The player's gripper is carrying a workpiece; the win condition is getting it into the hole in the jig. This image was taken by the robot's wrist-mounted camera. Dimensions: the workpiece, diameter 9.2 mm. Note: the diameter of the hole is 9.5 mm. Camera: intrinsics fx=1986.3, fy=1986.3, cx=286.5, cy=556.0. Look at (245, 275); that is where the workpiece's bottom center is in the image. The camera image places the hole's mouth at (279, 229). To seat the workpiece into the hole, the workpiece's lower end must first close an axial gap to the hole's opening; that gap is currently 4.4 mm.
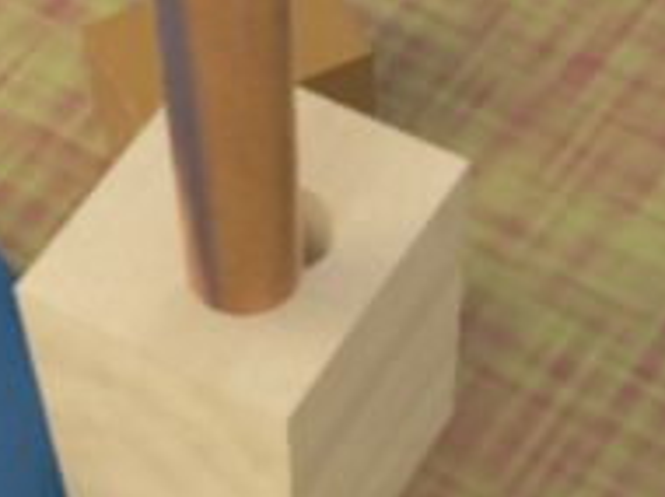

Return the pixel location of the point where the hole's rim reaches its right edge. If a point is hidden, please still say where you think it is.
(336, 225)

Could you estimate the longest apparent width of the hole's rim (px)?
115 px

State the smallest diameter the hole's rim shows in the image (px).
91 px

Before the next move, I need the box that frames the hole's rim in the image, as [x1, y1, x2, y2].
[221, 185, 336, 275]

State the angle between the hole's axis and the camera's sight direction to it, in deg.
39°

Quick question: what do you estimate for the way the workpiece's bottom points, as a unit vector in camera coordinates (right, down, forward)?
[0.04, 0.49, 0.87]

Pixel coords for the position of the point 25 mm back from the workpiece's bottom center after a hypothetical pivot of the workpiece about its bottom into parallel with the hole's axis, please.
(225, 48)

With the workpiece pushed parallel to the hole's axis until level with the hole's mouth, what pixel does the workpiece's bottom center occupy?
(248, 309)

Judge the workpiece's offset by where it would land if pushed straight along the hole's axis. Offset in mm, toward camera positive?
7.8 mm

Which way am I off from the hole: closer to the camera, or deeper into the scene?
Closer to the camera.

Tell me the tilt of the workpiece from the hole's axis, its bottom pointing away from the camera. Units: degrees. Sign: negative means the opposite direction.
0

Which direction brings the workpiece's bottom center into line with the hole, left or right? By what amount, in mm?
Right, 3.0 mm

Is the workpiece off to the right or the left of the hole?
It's off to the left.

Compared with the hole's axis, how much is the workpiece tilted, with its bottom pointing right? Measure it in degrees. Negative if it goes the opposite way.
0

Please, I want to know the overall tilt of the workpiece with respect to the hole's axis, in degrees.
0°
